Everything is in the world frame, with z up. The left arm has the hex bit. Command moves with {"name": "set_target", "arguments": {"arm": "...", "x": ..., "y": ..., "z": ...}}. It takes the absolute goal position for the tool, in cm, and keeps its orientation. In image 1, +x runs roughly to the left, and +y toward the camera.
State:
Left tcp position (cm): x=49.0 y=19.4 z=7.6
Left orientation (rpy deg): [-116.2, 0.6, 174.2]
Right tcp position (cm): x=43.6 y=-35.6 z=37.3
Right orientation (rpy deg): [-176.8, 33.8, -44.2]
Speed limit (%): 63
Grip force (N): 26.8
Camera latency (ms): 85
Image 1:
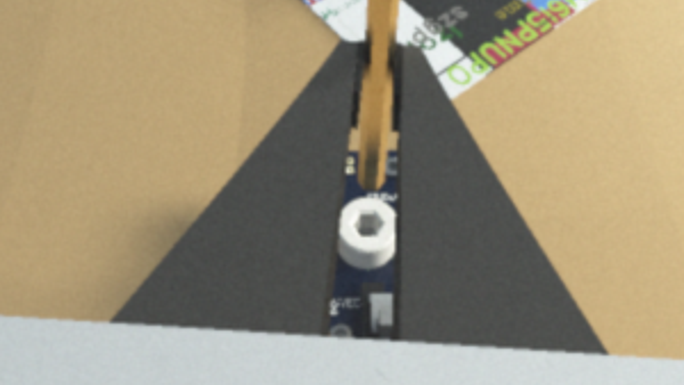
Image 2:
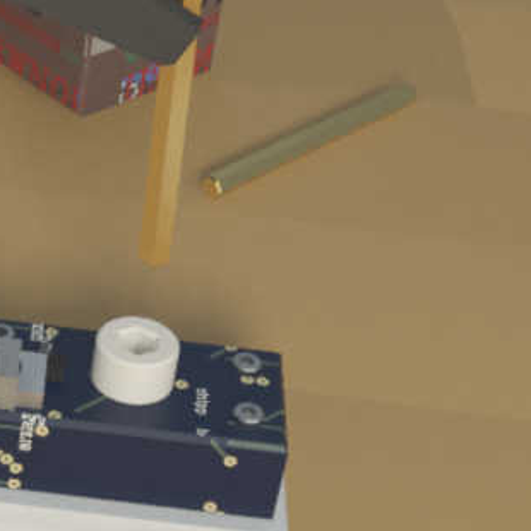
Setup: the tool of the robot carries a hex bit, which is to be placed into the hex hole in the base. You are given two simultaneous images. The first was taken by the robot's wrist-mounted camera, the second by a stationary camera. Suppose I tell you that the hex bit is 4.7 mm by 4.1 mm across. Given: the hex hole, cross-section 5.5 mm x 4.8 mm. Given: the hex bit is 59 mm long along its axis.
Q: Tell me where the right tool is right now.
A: x=43.6 y=-35.6 z=37.3
